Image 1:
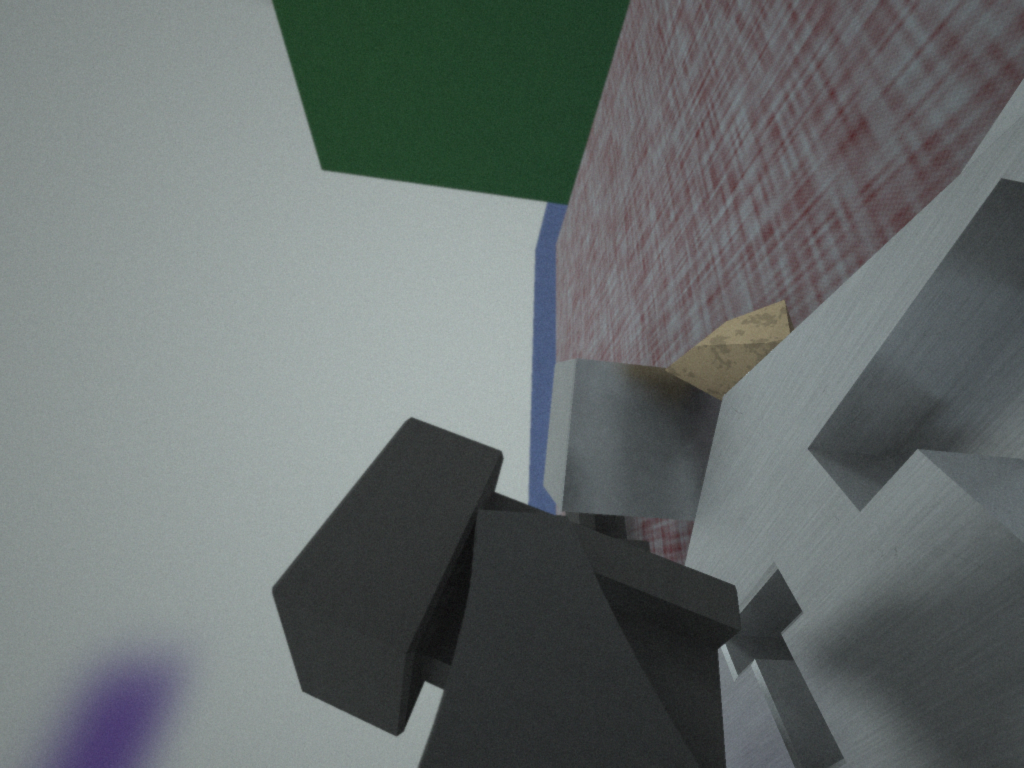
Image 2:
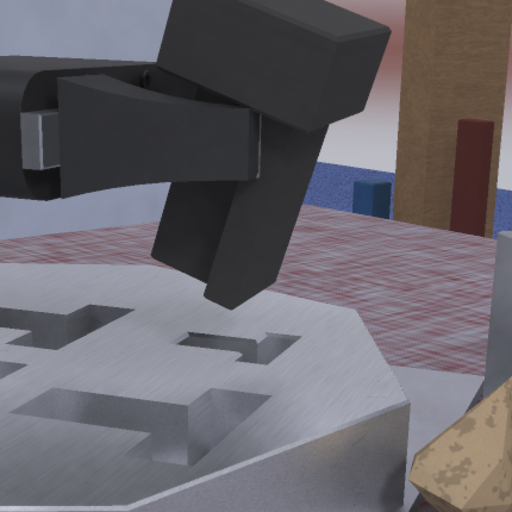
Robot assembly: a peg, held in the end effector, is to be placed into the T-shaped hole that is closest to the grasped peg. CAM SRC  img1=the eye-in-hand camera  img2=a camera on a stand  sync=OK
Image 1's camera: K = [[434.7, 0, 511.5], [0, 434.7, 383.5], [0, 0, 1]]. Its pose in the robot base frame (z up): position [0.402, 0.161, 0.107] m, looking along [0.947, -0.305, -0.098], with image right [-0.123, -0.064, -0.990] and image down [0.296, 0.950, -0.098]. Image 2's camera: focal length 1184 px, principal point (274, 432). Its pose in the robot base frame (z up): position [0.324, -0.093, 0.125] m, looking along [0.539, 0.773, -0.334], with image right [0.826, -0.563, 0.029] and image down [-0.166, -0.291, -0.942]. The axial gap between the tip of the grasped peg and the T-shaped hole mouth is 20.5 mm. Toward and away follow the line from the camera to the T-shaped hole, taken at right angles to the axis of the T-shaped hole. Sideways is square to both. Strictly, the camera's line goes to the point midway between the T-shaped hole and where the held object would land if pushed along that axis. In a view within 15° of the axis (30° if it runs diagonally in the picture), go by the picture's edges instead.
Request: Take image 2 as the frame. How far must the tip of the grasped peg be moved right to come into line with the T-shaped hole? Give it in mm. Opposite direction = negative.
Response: 7.3
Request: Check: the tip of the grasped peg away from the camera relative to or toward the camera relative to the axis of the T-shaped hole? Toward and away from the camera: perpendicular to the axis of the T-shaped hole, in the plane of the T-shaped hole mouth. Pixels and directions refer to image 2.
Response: toward
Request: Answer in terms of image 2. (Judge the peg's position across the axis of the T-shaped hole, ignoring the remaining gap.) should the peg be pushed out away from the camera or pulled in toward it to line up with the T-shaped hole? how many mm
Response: pushed out away from the camera, 2.1 mm
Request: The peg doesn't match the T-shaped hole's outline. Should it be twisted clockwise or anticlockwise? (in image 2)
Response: anticlockwise
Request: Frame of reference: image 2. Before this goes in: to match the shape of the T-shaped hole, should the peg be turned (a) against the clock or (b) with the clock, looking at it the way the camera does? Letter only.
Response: a
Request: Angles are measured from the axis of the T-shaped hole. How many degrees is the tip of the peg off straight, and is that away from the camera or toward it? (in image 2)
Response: 11°, away from the camera
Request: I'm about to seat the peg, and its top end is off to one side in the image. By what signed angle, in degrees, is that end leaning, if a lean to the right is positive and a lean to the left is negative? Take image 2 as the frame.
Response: 16°
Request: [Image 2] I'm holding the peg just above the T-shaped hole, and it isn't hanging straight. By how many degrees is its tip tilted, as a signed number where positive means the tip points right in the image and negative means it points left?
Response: -16°
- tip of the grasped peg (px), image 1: (707, 696)
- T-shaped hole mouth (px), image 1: (777, 675)
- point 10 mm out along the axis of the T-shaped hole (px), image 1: (733, 673)
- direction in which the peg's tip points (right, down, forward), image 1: [0.94, 0.33, -0.12]
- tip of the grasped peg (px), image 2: (206, 275)
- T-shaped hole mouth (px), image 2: (231, 343)
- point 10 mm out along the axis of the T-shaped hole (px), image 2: (231, 310)
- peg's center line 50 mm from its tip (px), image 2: (259, 106)
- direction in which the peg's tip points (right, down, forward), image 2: [-0.30, 0.83, 0.47]
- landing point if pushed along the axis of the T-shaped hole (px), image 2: (205, 345)
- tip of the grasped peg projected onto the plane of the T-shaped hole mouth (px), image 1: (803, 699)
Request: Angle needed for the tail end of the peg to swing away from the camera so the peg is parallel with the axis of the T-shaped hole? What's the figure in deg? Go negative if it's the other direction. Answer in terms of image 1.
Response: -3
